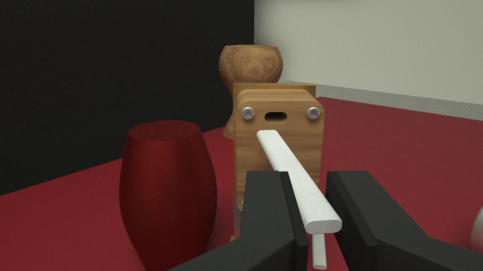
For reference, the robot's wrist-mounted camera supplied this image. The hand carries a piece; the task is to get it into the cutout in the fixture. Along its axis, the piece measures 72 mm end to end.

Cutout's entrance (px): (275, 117)
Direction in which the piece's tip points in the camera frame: [-0.11, -0.31, 0.94]

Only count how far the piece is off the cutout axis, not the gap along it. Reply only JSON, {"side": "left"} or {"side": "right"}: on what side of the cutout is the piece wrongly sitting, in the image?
{"side": "left"}

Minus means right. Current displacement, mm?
6.0 mm
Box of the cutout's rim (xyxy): [264, 112, 287, 122]
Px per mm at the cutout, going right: 2.2

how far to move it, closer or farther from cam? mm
closer, 3.8 mm
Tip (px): (267, 134)
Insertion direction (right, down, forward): [0.00, -0.32, 0.95]
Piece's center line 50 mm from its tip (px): (298, 185)
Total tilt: 6.5 degrees
